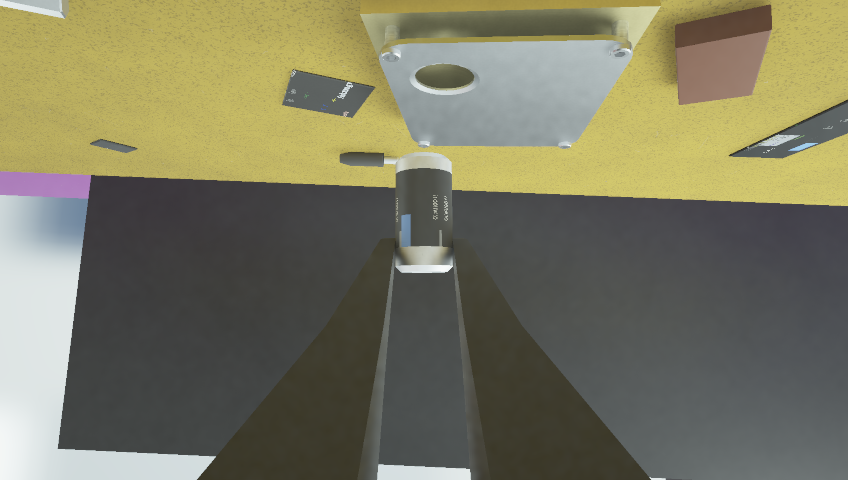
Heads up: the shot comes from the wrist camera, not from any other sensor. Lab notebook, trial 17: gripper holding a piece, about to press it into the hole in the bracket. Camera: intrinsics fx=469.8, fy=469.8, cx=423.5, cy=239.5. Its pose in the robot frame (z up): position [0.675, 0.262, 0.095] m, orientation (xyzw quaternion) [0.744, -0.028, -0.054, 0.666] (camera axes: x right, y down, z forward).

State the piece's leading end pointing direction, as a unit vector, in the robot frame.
[-0.05, 0.01, -1.00]
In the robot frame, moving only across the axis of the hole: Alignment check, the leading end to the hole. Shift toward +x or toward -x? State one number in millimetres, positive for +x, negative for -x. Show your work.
Move to the right ≈ 6.6 mm, along [0.99, -0.11, 0.00]
Move away from the viewer ≈ -3.0 mm, along [-0.11, -0.99, 0.00]
x: 6.6 × 0.99 + -3.0 × -0.11 = 6.9 mm
Final answer: +6.9
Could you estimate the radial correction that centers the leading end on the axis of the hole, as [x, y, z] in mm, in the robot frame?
[6.9, 2.3, 0.0]
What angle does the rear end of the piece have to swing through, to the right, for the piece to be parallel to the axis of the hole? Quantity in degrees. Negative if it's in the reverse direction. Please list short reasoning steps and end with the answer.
Leading end at (423, 158)
30 mm back along its center line: (423, 237)
If it were straight, that would be at (420, 237)
The difference has a component of 3.8 px to the right
At about 2.69 px/mm, that's 3.8 / 2.69 = 1.4 mm
Its rear end leans asin(1.4 / 30) = 3° that way, so its leading end points to the left
Final answer: -3
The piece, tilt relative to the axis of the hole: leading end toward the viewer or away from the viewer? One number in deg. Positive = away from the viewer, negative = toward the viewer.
0
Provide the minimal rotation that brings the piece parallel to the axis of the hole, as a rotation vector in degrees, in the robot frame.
[0, -3, 0]
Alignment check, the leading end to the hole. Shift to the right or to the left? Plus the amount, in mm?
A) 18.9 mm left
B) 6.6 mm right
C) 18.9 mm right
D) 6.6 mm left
B
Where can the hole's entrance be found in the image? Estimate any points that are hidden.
(444, 80)
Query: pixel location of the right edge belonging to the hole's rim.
(474, 81)
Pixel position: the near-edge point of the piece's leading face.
(423, 152)
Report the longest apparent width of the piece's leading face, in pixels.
45
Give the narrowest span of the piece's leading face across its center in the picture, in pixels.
13
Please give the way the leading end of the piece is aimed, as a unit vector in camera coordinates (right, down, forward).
[0.00, -0.99, 0.11]
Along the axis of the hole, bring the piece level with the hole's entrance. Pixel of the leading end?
(426, 83)
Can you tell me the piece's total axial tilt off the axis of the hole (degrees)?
3
